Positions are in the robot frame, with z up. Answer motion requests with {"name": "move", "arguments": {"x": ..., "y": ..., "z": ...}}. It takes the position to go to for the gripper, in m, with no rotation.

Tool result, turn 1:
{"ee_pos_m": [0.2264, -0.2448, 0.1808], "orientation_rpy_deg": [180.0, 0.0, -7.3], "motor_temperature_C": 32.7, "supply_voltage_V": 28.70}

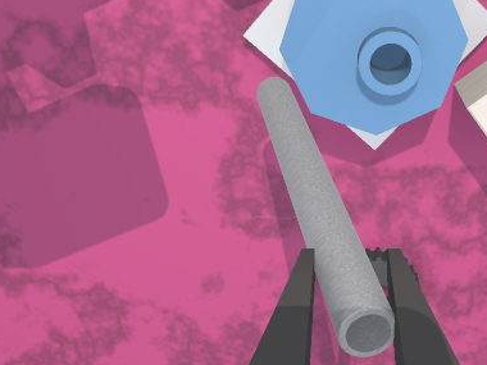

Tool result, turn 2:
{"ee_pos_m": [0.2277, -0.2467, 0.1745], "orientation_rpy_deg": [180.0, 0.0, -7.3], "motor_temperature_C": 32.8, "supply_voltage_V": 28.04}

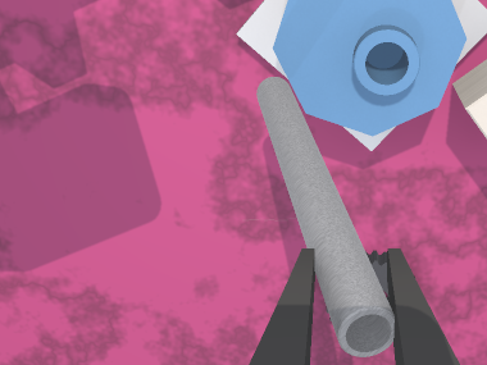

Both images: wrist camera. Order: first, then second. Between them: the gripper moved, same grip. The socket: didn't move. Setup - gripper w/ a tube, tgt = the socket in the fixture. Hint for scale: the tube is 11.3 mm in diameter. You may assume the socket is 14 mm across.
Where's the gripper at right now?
[0.2277, -0.2467, 0.1745]

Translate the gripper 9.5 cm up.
{"name": "move", "arguments": {"x": 0.2277, "y": -0.2467, "z": 0.2695}}
